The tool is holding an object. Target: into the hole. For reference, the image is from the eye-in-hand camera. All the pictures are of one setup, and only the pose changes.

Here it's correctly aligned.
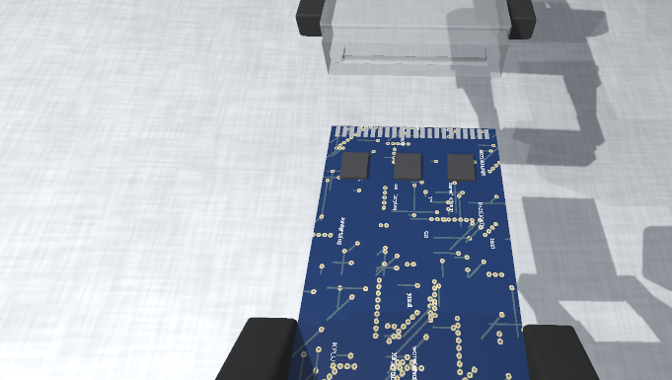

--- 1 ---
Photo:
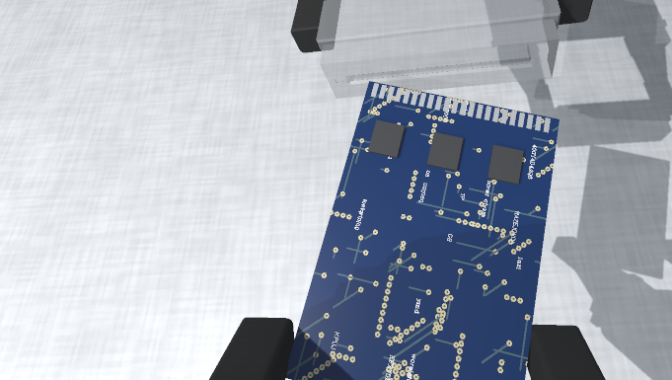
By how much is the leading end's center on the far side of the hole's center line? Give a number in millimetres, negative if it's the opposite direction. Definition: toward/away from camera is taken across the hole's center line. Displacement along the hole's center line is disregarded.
-0.5

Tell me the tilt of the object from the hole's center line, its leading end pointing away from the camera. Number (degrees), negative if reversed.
-14

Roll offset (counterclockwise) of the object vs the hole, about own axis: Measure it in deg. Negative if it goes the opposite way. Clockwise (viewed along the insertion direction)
-9

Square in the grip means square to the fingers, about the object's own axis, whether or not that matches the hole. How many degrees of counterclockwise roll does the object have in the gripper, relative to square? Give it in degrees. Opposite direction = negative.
+2
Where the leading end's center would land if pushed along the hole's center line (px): (459, 68)
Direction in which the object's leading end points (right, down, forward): [0.23, -0.93, 0.29]

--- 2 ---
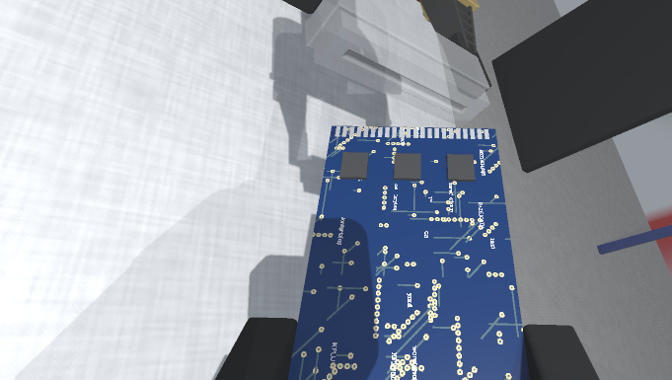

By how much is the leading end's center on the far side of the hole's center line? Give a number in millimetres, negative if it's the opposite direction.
+1.5

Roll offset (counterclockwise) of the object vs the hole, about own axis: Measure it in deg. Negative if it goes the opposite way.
+40

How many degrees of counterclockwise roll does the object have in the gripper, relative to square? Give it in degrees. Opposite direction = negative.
0
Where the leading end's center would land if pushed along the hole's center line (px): (404, 90)
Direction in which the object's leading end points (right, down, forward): [0.02, -0.79, 0.61]

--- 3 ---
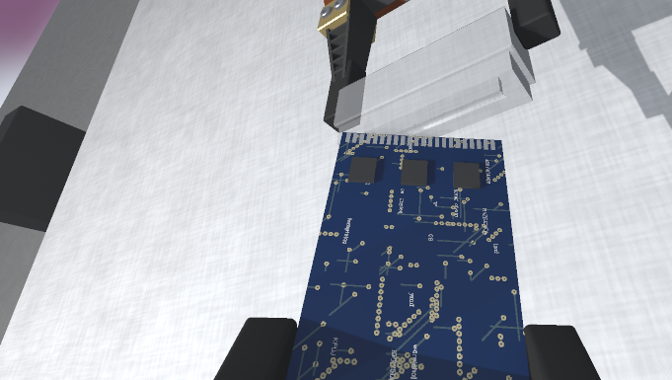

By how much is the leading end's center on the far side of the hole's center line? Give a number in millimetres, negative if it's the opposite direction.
+2.1

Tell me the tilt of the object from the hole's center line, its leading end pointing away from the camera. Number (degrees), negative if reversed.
+4

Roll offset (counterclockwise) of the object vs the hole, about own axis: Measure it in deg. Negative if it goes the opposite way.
-34

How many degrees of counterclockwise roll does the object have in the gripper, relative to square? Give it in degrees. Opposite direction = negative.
0
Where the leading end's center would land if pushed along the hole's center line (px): (421, 128)
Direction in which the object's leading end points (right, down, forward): [0.07, -0.74, 0.67]

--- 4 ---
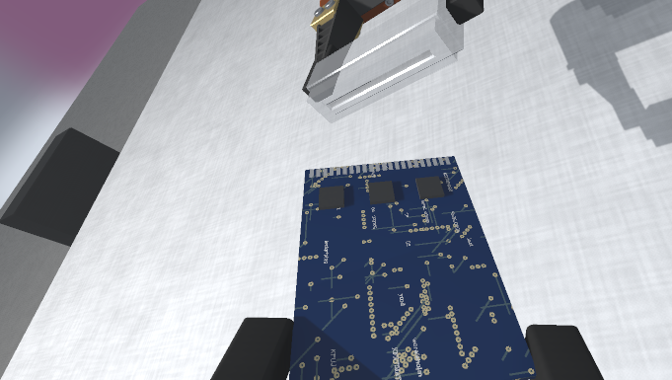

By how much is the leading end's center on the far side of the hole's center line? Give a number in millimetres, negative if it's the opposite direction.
+3.8

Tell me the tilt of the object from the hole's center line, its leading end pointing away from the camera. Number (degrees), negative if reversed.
+13

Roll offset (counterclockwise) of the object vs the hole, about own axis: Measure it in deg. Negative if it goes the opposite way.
-36

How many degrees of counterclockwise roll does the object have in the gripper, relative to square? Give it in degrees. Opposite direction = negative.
0
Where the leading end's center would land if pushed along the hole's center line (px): (394, 94)
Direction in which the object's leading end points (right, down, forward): [-0.15, -0.58, 0.80]

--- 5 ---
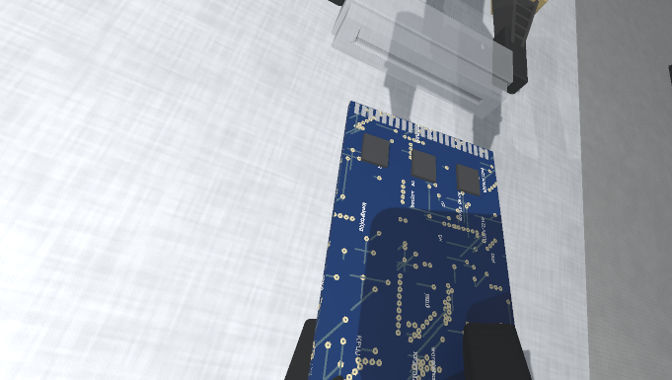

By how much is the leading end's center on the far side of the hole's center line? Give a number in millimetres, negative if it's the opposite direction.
-3.1

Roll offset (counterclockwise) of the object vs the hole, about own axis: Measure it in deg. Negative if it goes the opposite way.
0

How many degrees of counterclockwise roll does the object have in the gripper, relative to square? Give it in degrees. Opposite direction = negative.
-28
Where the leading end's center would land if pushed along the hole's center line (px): (434, 68)
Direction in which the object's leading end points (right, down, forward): [0.02, -0.79, 0.61]

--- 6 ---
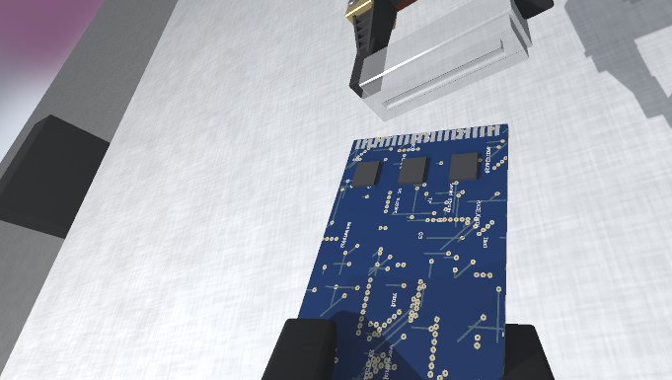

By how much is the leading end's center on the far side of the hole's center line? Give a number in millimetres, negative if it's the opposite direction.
-5.8

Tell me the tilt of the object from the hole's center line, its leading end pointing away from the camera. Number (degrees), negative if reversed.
-2

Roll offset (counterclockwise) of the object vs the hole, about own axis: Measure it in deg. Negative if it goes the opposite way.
-15

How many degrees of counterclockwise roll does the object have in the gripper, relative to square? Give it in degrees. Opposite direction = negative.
+20
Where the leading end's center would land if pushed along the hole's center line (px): (429, 67)
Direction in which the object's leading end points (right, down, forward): [0.17, -0.76, 0.62]

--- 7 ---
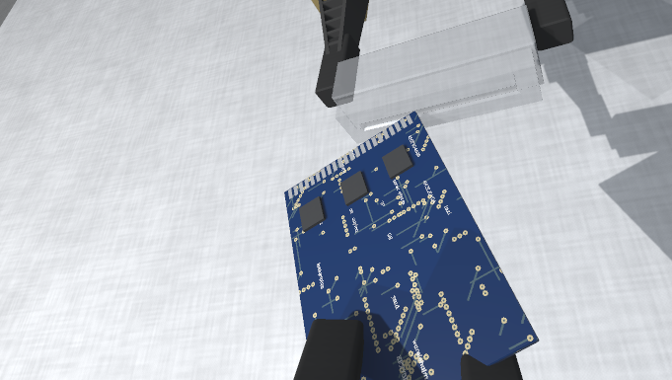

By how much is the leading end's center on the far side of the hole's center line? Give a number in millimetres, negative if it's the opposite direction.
+11.2

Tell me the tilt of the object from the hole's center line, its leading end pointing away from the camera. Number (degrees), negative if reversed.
+10

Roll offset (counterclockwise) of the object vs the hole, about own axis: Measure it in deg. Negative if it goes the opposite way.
+3

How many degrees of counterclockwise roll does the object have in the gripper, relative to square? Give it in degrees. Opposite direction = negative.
+27
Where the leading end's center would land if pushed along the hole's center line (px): (352, 128)
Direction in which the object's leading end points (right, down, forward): [-0.32, -0.65, 0.69]
